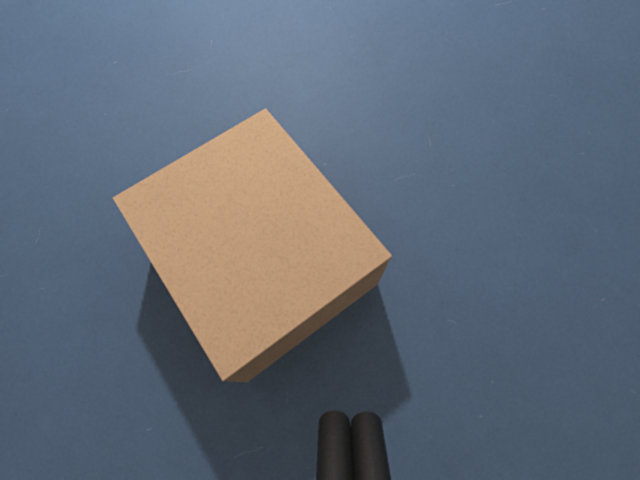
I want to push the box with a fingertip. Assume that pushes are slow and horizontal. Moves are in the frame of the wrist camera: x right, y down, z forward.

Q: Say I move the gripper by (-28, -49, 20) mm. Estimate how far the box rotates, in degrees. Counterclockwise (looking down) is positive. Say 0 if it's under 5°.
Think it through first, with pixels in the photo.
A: The push goes from (350, 427) to (286, 299).
In the photo, it goes mostly up.
The center of mass is at (256, 244). Projected to the push's height, it's at (251, 234).
The push's line passes through the center of mass.
Pushing up, through the center of mass, slides it with almost no turn.
Answer: 0

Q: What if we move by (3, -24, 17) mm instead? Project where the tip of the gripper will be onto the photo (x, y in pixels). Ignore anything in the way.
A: (354, 355)

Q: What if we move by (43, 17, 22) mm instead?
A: (438, 441)

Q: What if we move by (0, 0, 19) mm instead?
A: (346, 406)

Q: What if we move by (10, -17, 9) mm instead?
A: (370, 377)
